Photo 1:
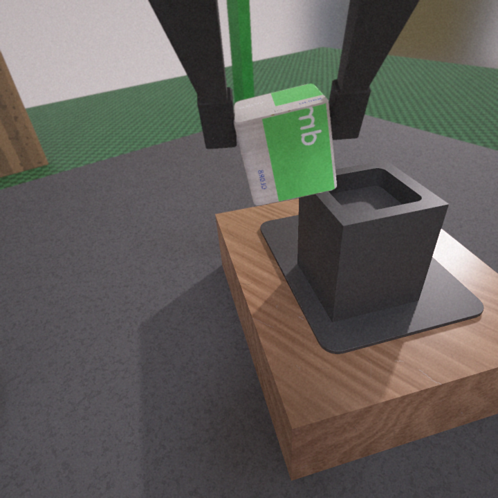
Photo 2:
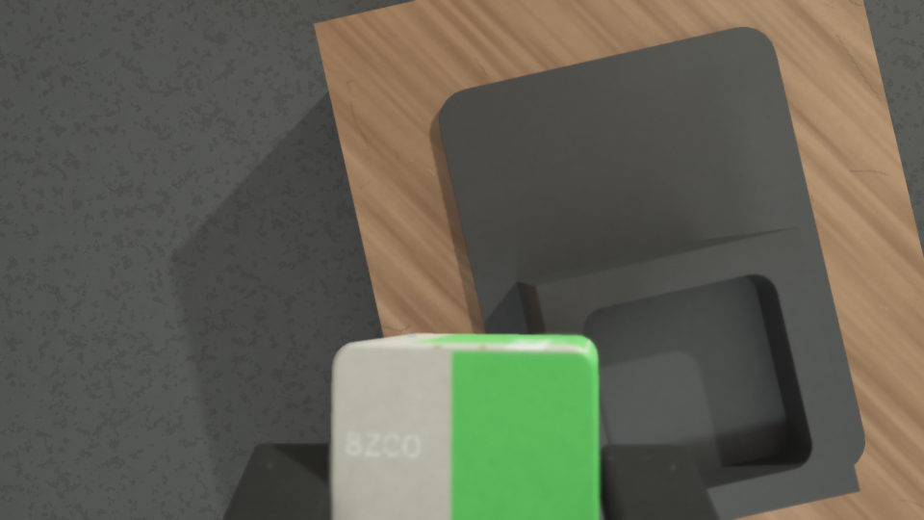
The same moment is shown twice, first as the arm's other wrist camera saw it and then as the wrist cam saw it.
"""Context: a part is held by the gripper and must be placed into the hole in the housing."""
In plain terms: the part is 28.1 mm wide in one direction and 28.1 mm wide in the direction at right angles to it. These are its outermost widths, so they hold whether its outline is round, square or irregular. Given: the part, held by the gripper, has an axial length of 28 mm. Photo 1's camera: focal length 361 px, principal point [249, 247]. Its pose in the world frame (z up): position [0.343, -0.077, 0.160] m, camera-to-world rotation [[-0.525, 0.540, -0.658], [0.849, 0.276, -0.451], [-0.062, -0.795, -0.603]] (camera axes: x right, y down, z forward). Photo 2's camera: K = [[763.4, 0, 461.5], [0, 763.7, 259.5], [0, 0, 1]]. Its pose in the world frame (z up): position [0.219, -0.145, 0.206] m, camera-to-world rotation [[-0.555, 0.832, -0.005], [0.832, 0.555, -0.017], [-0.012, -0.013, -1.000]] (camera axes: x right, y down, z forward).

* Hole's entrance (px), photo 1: [367, 188]
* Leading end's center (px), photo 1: [290, 181]
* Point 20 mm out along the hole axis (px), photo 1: [375, 137]
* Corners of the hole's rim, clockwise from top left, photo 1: [316, 178], [381, 167], [426, 199], [350, 215]
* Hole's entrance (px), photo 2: [697, 388]
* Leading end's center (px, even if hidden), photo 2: [495, 436]
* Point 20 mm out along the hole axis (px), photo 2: [745, 413]
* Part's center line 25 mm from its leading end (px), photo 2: [464, 474]
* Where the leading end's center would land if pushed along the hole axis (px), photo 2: [493, 424]
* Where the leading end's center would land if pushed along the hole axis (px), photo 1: [290, 201]

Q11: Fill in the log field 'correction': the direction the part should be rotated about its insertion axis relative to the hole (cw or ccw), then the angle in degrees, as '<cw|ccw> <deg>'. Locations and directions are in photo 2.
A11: ccw 13

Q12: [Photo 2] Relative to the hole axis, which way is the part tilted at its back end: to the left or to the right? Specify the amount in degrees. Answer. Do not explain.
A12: Left, 9 degrees

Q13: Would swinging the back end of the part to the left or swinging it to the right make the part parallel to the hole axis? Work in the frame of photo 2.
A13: Right

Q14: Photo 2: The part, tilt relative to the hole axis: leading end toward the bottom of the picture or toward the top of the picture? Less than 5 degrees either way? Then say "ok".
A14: ok

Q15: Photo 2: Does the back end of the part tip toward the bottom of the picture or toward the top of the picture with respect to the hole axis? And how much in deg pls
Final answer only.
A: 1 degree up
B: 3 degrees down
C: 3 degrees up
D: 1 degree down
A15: C

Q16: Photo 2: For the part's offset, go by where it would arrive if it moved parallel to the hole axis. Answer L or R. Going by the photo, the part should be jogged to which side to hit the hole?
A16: R

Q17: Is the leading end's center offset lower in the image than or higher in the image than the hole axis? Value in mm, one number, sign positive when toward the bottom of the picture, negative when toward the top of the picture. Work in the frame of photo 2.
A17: 5

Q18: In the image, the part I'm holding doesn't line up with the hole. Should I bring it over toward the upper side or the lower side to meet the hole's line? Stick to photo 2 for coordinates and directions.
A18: upper

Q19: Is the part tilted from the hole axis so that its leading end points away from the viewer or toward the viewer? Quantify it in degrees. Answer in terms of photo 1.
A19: 0 degrees

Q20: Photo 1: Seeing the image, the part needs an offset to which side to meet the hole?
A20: The right

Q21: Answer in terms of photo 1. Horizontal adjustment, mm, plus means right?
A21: 28 mm
